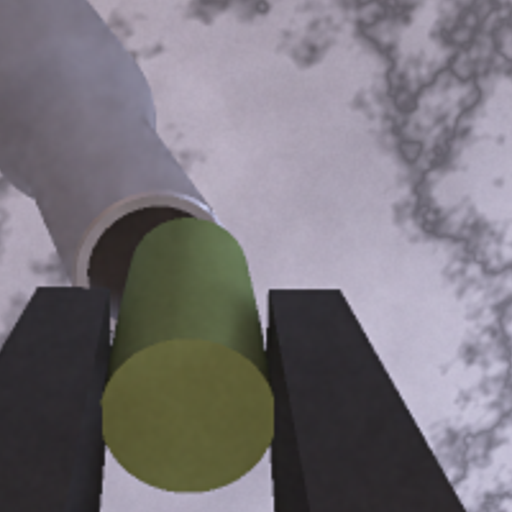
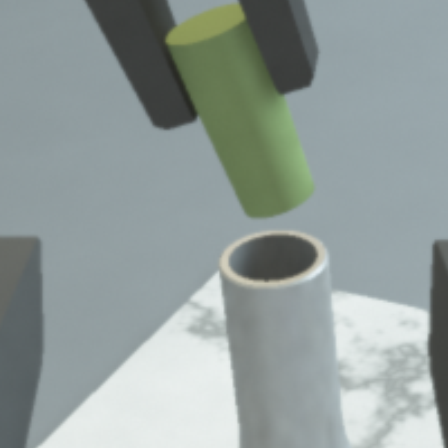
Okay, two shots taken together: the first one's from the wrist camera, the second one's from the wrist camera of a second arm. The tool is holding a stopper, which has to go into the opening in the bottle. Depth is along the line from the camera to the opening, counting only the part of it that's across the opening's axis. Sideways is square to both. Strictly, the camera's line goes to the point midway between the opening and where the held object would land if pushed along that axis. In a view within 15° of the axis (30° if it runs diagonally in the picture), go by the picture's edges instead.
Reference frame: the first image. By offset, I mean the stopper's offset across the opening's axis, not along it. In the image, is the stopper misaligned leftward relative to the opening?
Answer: No
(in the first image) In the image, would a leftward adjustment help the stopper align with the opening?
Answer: Yes
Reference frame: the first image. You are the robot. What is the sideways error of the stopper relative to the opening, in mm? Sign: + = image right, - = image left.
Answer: +3.0 mm
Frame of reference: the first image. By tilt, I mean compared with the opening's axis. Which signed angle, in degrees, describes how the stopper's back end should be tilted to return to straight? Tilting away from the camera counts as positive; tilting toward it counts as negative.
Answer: +10°
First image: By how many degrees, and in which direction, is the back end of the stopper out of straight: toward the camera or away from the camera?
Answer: 10°, toward the camera
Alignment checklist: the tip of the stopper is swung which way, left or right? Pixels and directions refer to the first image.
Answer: right
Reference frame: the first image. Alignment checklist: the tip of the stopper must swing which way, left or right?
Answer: left
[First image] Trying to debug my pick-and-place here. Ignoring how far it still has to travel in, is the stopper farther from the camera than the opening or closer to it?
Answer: Closer
